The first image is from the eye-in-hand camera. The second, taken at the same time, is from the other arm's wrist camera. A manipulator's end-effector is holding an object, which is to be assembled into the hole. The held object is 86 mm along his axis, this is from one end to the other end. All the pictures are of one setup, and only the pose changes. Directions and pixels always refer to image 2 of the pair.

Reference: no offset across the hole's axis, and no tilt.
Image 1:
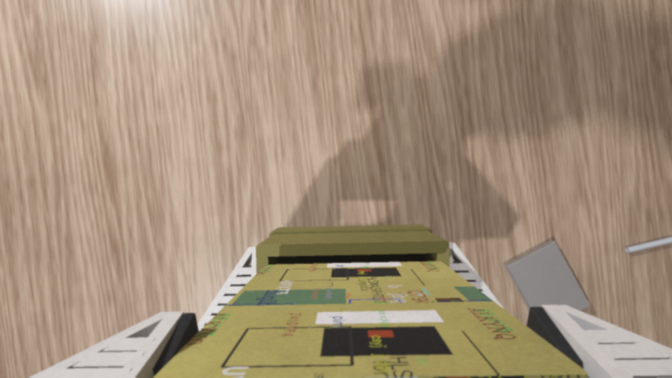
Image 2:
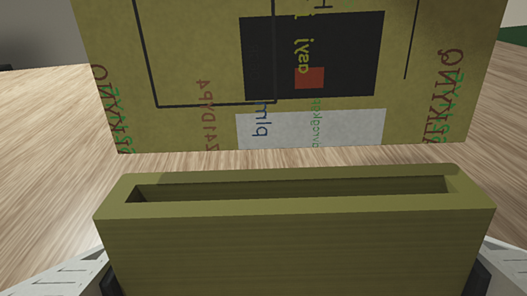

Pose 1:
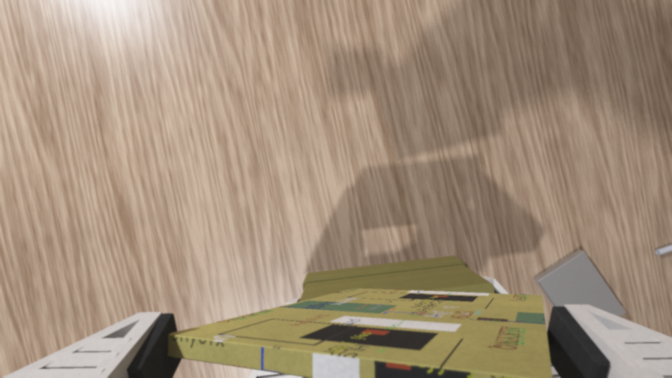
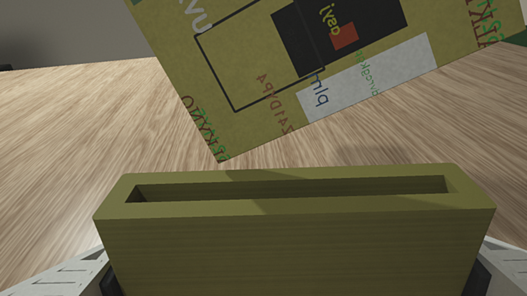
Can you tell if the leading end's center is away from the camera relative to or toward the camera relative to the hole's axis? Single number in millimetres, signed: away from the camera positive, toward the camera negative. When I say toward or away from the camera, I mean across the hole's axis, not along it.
11
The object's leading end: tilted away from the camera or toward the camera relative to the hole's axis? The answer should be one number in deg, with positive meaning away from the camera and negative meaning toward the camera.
-6.7
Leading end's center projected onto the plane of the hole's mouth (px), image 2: [345, 162]
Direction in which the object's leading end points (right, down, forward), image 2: [0.45, 0.85, 0.27]
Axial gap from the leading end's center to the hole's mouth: 14 mm

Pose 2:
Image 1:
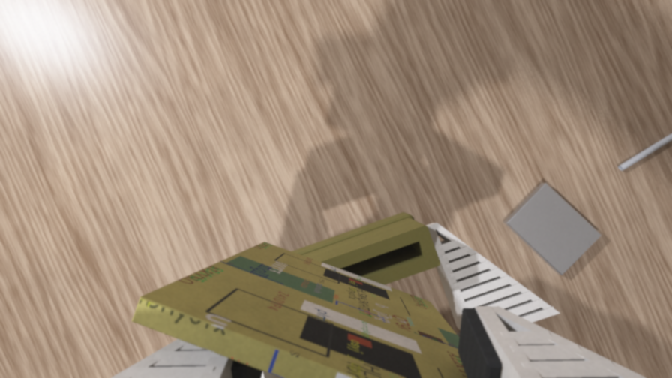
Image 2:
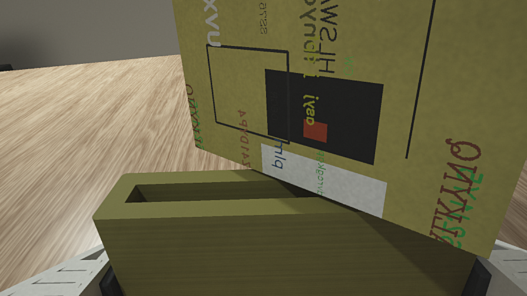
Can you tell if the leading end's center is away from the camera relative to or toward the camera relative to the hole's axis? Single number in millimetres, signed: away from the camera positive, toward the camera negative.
0
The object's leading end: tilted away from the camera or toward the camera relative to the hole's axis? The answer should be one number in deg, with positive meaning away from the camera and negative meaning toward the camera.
-2.6
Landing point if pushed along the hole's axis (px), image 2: [303, 187]
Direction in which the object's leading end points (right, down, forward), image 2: [0.05, 0.89, 0.45]
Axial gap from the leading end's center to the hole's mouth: 1 mm

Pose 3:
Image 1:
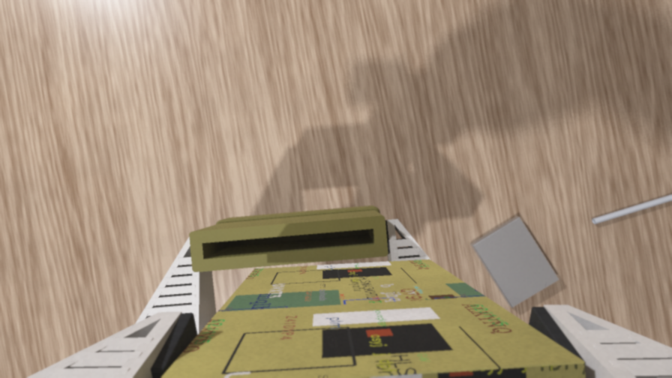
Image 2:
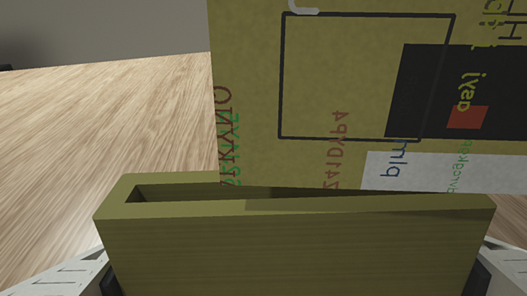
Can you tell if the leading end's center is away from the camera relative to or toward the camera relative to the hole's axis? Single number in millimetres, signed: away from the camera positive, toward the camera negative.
-4
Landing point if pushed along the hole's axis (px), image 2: [406, 218]
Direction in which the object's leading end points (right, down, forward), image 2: [-0.01, 0.87, 0.49]
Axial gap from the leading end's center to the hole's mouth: 7 mm

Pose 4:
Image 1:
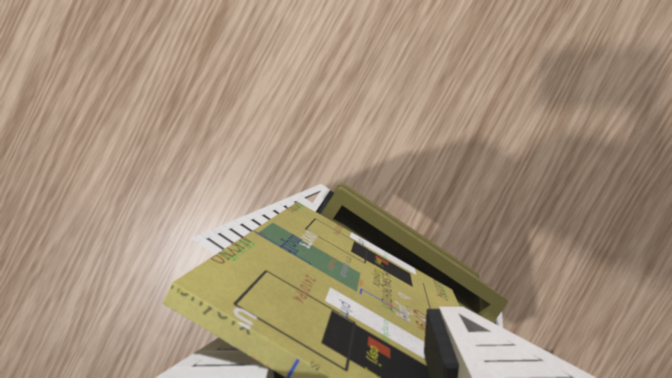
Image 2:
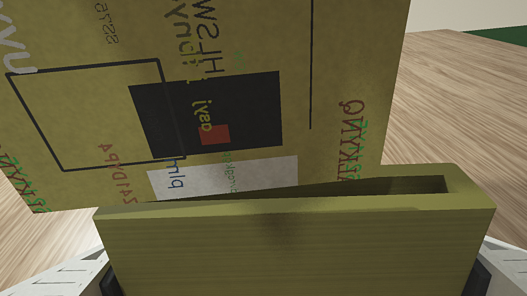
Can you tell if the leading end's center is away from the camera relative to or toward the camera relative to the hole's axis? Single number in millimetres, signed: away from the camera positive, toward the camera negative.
-3
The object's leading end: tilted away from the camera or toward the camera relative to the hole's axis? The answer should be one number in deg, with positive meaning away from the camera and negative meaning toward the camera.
6.5
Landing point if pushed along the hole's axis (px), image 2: [210, 203]
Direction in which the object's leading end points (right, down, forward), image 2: [0.07, 0.81, 0.58]
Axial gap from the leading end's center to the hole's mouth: 4 mm
